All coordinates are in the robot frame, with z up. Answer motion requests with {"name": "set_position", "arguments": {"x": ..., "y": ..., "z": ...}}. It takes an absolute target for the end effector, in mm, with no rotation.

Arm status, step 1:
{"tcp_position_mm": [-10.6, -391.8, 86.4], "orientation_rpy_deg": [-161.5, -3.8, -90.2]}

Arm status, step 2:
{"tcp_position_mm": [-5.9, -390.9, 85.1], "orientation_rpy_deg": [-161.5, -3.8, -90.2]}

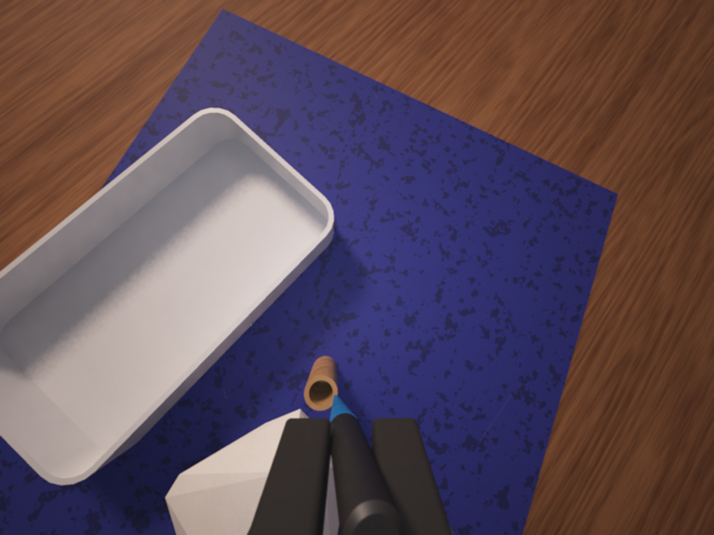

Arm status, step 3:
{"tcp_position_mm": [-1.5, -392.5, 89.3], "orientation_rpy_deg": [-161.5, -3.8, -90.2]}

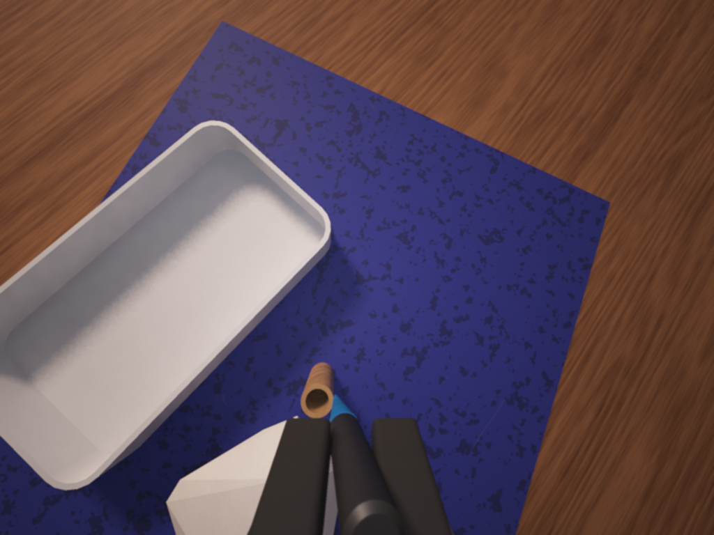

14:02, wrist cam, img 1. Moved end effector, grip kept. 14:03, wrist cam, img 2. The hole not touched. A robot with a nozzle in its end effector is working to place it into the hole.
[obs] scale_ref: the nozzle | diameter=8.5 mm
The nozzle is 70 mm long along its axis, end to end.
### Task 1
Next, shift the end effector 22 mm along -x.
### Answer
{"name": "set_position", "arguments": {"x": -23.5, "y": -392.5, "z": 89.3}}
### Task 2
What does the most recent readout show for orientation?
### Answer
[-161.5, -3.8, -90.2]
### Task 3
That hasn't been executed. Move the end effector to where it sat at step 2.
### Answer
{"name": "set_position", "arguments": {"x": -5.9, "y": -390.9, "z": 85.1}}
